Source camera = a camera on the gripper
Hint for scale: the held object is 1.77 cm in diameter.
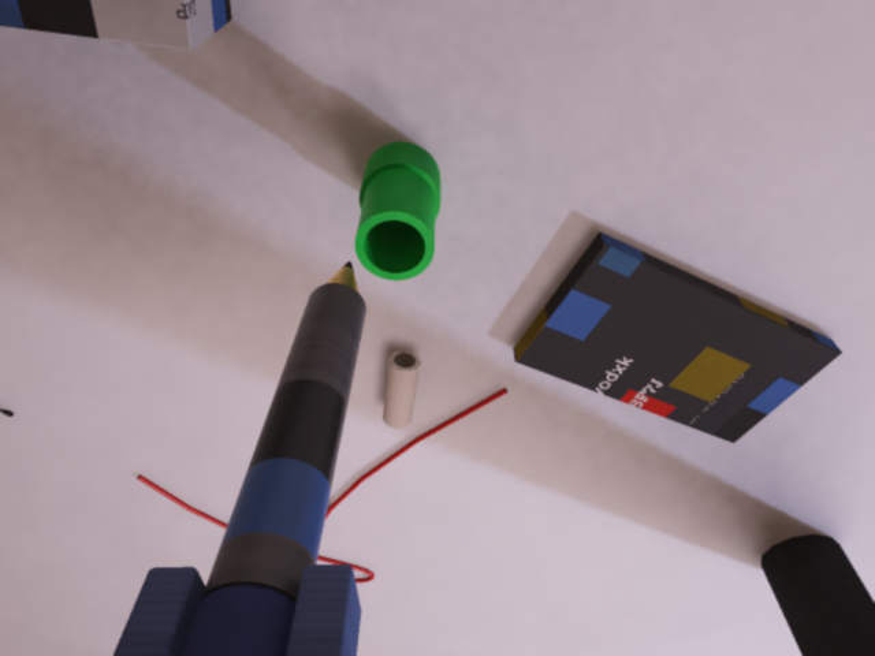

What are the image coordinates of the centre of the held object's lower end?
[349, 263]
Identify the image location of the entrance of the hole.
[394, 247]
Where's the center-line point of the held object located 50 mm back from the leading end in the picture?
[324, 352]
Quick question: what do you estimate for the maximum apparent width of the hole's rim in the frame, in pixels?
62 px
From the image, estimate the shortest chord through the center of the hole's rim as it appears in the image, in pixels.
53 px
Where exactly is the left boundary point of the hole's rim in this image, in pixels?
[364, 241]
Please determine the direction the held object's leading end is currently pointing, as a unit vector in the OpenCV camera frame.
[0.00, -0.57, 0.82]
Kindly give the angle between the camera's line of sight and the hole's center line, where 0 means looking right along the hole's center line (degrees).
31.3°
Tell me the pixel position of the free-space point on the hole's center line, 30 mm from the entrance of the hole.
[388, 300]
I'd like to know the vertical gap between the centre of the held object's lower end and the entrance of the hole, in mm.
1.0 mm
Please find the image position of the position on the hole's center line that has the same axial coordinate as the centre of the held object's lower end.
[394, 249]
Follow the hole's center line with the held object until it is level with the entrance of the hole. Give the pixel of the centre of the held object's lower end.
[349, 262]
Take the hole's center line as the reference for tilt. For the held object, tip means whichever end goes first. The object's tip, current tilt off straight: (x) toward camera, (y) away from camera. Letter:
y
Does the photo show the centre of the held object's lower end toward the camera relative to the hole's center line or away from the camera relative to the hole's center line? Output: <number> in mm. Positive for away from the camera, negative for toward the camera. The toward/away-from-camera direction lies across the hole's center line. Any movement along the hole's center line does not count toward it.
8.9
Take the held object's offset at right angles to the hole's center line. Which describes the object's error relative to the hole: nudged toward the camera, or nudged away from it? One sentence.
It's nudged away from the camera.
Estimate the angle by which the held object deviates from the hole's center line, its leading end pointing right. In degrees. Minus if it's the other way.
1.3
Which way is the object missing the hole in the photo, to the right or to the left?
It's missing it to the left.
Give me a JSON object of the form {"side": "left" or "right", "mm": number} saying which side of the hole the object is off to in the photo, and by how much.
{"side": "left", "mm": 14.1}
